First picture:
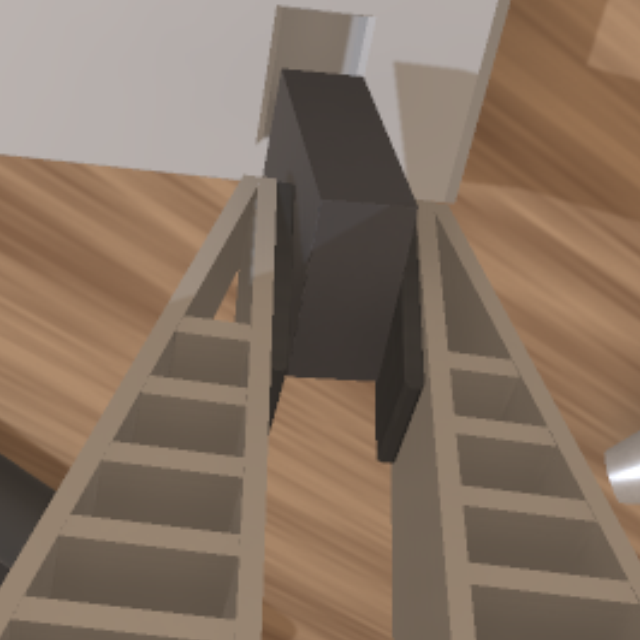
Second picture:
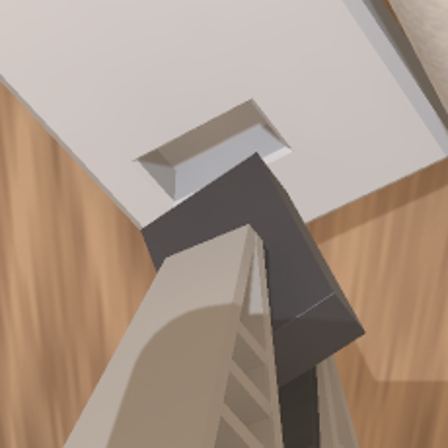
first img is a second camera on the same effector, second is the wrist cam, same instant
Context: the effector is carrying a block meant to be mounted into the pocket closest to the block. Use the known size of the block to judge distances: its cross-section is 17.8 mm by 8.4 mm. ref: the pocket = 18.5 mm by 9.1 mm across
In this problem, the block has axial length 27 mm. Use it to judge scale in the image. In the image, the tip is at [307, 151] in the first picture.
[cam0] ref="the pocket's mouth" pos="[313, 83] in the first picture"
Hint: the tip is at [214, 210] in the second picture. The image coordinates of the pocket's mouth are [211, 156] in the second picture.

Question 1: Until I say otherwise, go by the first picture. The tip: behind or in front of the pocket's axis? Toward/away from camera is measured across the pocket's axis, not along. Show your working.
The first picture: tip at [307, 151], pocket at [313, 83]
The second picture: tip at [214, 210], pocket at [211, 156]
Let g be the gap along the axis, d the offset away from the first picture's camera, and s the offset to the right in the first picture
s ≈ -0.5 mm
In the first picture it looks 6.9 mm out along the axis: 0.63 g + 0.78 d = 6.9
In the second picture it looks 0.5 mm across the axis (right is positive): -0.76 d + 0.65 s = 0.5
Solving: g = 12.3 mm, d = -1.1 mm
Final answer: In front
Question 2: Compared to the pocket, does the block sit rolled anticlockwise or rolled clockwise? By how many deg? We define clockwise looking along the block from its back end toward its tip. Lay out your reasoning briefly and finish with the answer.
Across its tip, its midline runs from [267, 147] to [347, 154]
Matched to the pocket, that would run from [267, 149] to [348, 152]
So it's rolled about 3° clockwise
Final answer: 3° clockwise
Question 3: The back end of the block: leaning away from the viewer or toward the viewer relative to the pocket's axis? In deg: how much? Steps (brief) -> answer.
If it were straight, the block would be seen about 42° from end-on
It's seen about 28° from end-on
Its back end leans 42 - 28 = 14° toward the viewer, so its tip points away from the viewer
Final answer: 14° toward
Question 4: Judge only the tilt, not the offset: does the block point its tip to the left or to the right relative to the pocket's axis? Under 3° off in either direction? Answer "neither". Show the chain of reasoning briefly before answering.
Tip at [307, 151]
20 mm back along its center line: [338, 251]
If it were straight, that would be at [305, 295]
The difference has a component of 32.3 px to the right
At about 10.99 px/mm, that's 32.3 / 10.99 = 2.9 mm
Its back end leans asin(2.9 / 20) = 8° that way, so its tip points to the left
Final answer: Left
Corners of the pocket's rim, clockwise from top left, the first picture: [282, 11], [368, 21], [342, 150], [262, 142]
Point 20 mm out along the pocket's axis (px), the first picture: [311, 211]
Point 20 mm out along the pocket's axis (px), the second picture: [209, 257]
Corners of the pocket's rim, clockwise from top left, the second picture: [136, 163], [250, 104], [286, 149], [174, 205]
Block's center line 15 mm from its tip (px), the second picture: [249, 285]
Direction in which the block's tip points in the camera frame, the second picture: [-0.28, -0.58, 0.76]
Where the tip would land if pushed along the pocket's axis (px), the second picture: [214, 150]
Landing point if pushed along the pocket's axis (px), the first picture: [309, 76]
